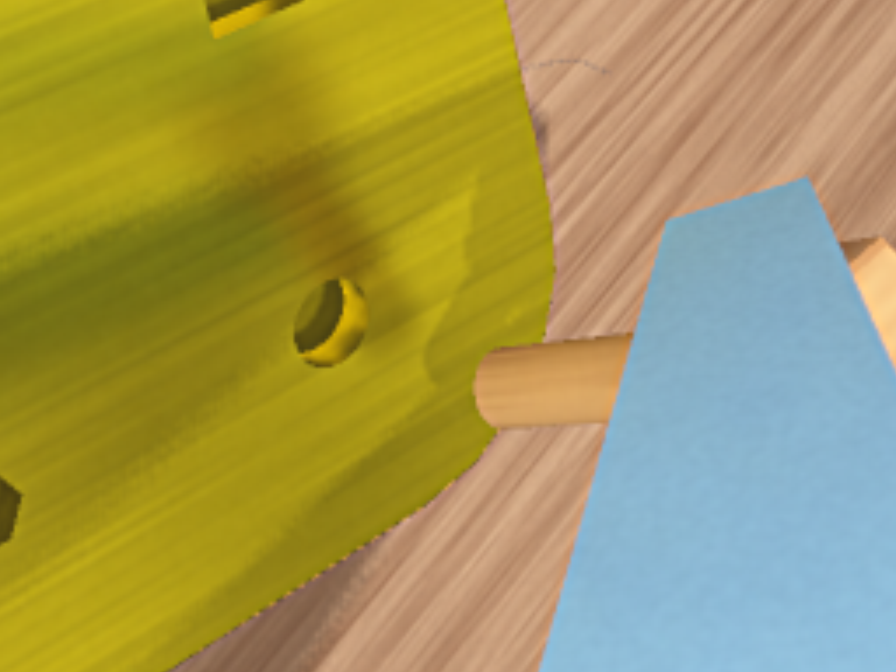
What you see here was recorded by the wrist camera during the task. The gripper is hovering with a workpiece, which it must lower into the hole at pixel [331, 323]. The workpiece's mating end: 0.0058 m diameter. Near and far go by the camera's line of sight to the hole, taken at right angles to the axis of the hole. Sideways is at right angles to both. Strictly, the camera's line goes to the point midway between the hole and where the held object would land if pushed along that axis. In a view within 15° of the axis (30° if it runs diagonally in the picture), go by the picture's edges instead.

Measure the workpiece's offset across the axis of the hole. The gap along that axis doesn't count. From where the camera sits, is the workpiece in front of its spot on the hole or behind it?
behind
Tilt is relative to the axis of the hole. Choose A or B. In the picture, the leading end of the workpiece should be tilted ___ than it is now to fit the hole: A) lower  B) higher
B
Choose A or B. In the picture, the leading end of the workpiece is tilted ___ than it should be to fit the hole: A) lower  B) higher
A
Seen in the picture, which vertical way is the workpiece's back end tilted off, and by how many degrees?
Up, 20°
